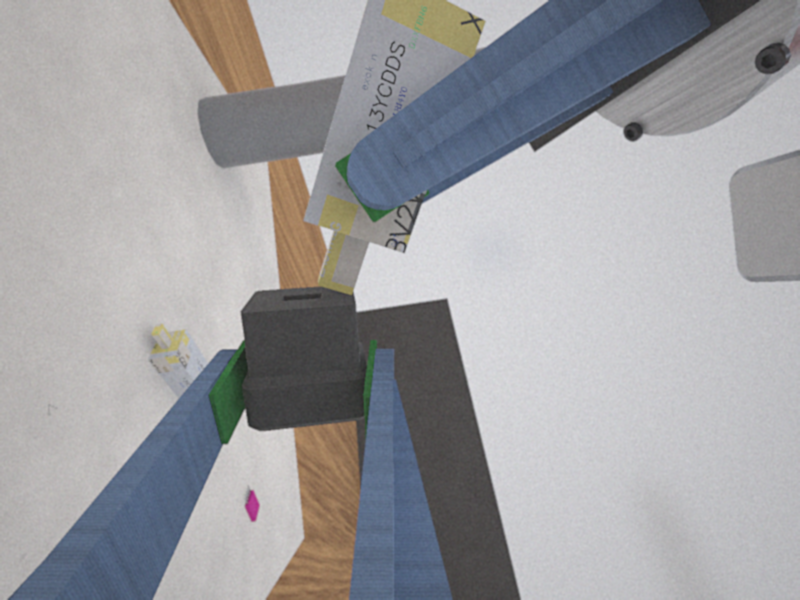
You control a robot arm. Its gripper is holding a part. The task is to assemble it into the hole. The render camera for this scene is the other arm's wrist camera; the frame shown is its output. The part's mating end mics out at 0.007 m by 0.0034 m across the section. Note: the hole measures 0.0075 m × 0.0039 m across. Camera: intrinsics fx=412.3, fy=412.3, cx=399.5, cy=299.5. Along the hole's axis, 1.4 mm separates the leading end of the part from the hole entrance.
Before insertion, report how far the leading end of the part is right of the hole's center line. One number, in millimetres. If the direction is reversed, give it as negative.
6.6
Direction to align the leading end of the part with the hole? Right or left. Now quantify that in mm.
Left, 6.6 mm
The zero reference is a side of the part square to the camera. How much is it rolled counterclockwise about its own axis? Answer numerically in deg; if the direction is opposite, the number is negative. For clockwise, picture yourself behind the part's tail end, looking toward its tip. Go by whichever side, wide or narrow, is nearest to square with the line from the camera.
7
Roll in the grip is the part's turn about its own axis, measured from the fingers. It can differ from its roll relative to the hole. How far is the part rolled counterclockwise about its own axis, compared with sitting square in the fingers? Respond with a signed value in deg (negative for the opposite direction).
6
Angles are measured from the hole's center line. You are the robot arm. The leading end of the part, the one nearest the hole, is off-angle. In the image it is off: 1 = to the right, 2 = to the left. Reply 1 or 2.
2
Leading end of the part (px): (334, 288)
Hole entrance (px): (302, 297)
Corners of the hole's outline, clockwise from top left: (283, 295), (321, 293), (320, 298), (281, 300)
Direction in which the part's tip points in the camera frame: [-0.33, 0.92, 0.21]
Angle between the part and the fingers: 40°
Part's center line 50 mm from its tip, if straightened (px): (312, 0)
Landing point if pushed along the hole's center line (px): (335, 294)
